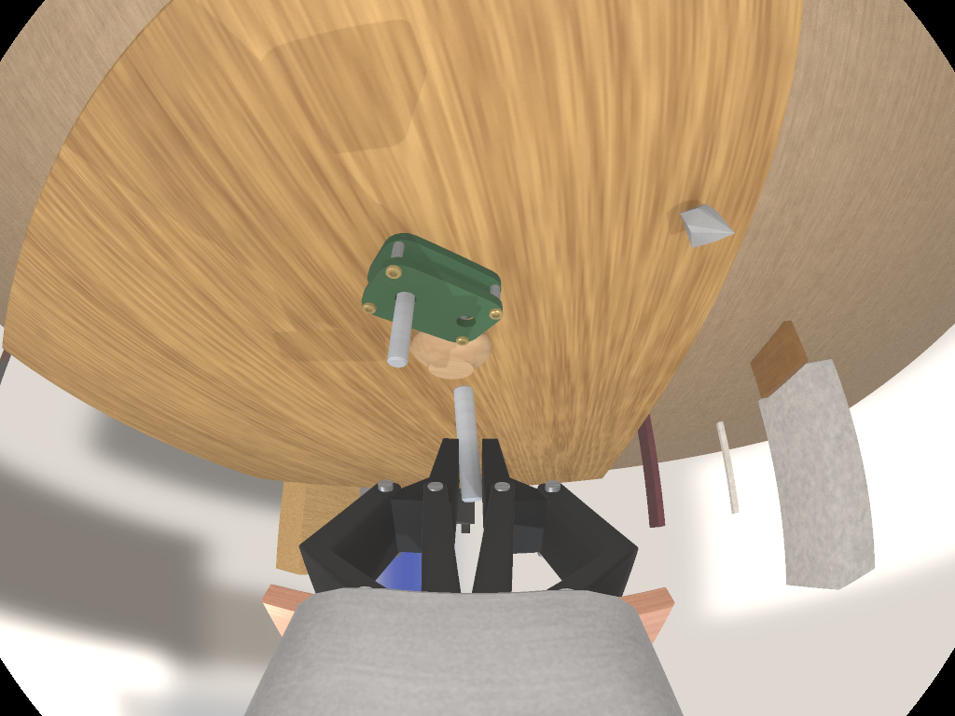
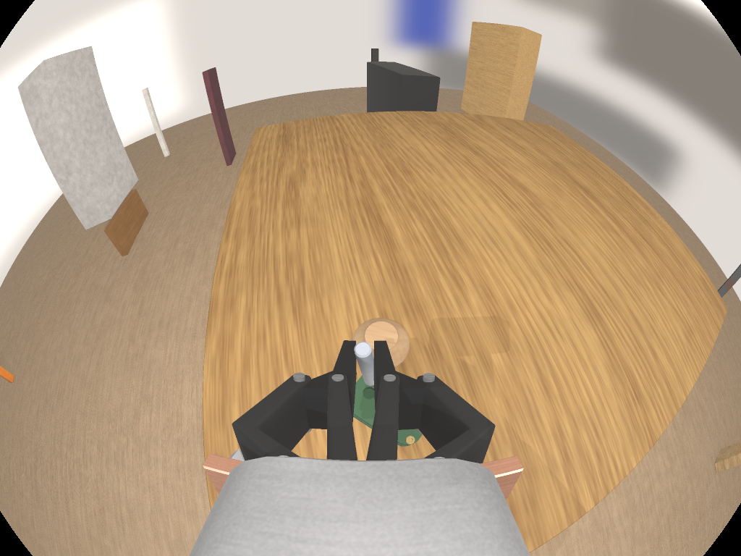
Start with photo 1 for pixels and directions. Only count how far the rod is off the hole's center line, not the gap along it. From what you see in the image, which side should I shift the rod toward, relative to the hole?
The right
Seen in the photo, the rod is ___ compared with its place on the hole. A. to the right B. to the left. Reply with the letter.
B
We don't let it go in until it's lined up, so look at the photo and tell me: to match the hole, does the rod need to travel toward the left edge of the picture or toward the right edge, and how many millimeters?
Toward the right edge, 0.9 mm
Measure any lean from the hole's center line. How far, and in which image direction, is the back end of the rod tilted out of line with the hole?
5.1° to the right
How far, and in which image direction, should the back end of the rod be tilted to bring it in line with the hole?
5.1° to the left
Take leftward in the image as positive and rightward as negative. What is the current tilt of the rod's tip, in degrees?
5.1°
